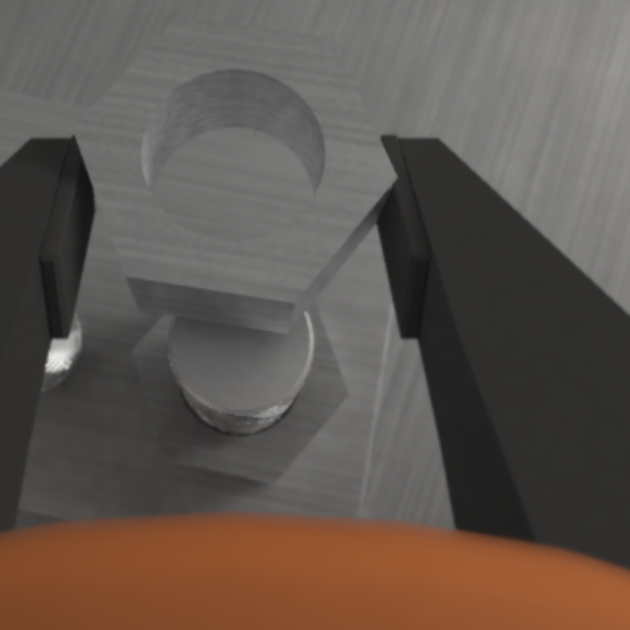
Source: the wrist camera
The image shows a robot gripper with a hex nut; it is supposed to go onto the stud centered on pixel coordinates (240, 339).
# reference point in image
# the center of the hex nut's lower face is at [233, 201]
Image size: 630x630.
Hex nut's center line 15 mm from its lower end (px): [233, 158]
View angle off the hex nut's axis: 19°
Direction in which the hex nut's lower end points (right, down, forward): [0.00, 0.32, 0.95]
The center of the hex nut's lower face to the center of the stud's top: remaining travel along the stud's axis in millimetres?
Can't tell exactly from nearly end-on: probably 0 to 11 mm. A look from the side would help.
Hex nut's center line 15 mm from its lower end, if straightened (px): [233, 163]
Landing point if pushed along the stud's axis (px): [233, 216]
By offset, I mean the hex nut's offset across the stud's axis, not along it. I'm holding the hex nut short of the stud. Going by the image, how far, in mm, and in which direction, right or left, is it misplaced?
0.9 mm, left
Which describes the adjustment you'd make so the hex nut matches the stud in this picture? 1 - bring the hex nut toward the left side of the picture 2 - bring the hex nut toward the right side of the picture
2
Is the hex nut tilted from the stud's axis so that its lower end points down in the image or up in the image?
Down
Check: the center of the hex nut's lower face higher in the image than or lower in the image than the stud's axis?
Higher
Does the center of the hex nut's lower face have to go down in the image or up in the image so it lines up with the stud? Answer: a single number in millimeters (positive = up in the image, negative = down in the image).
-16.8
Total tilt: 2°
